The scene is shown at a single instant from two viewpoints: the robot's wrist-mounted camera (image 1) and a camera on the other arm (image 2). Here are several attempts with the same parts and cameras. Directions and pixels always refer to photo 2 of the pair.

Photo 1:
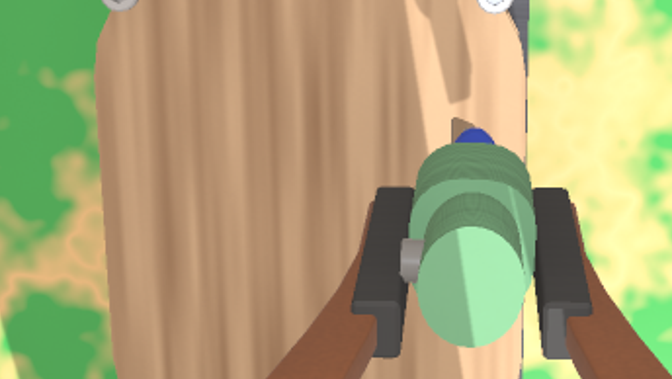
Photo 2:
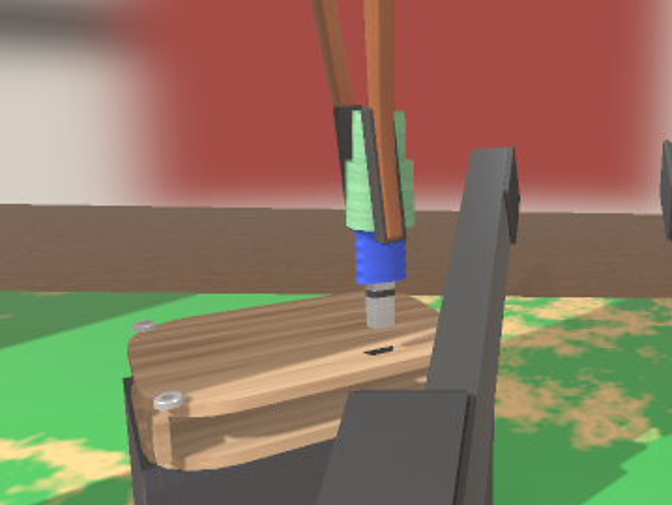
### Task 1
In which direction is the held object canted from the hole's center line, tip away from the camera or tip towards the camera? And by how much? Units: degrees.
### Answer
0°
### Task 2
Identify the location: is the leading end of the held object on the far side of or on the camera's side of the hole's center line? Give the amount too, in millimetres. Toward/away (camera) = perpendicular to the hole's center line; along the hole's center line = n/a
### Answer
camera's side, 1.5 mm
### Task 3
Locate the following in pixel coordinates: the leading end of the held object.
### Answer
[383, 325]

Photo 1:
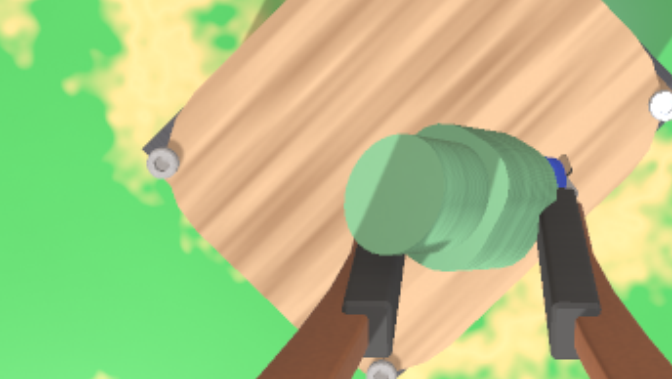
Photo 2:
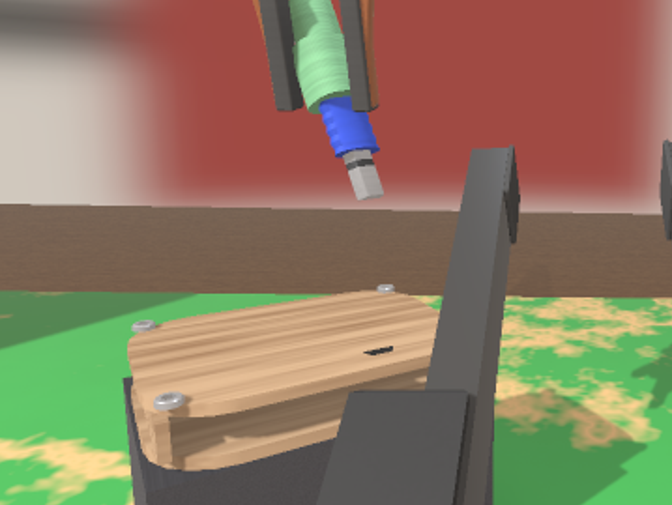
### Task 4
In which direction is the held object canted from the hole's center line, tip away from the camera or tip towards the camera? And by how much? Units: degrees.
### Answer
towards, 21°
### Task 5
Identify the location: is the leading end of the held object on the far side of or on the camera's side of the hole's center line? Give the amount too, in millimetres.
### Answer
far side, 4.0 mm
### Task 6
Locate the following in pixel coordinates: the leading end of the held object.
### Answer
[373, 197]

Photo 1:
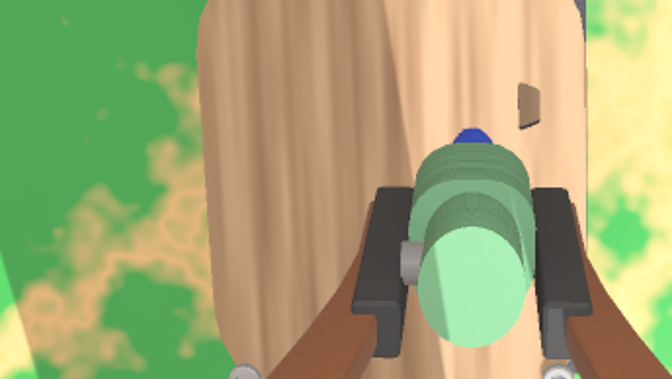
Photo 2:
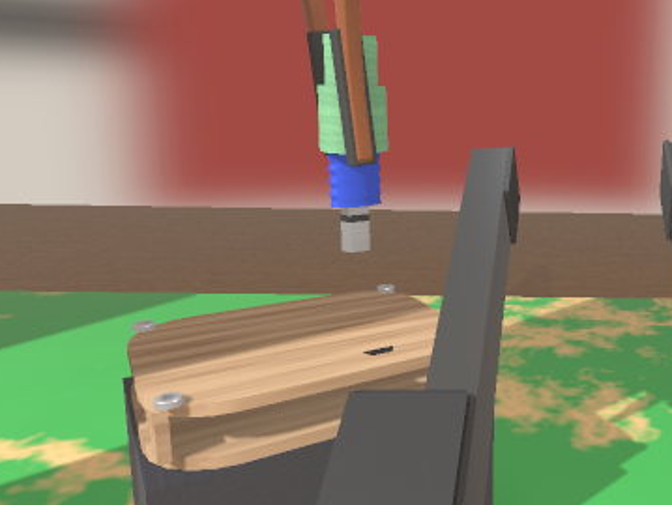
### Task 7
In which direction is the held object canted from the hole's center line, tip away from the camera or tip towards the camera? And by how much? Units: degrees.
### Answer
away, 3°
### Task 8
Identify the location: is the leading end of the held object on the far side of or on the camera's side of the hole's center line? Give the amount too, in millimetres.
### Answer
far side, 7.9 mm
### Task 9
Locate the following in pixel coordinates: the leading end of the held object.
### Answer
[358, 250]

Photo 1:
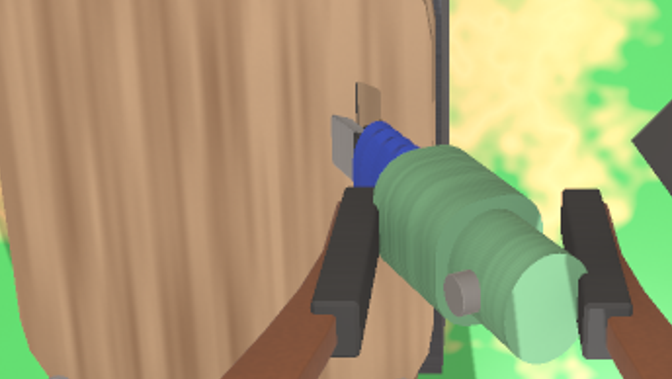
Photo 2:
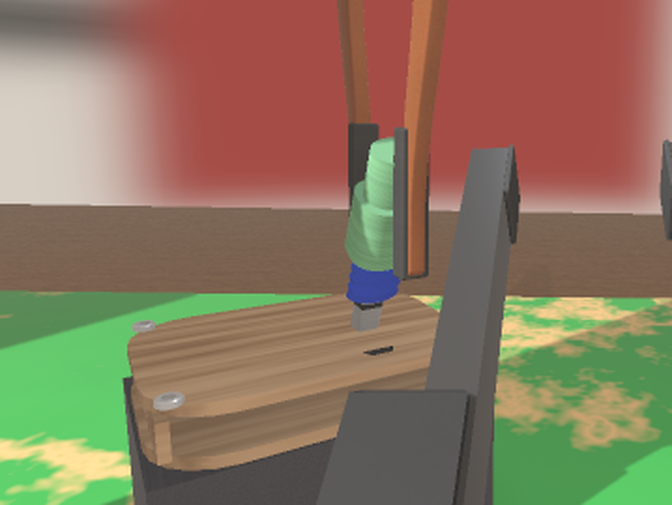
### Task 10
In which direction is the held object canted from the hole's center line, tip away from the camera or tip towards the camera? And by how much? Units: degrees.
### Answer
away, 28°
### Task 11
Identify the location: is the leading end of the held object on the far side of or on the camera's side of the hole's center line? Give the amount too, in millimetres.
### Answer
far side, 2.5 mm
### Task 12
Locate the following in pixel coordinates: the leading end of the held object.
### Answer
[366, 325]
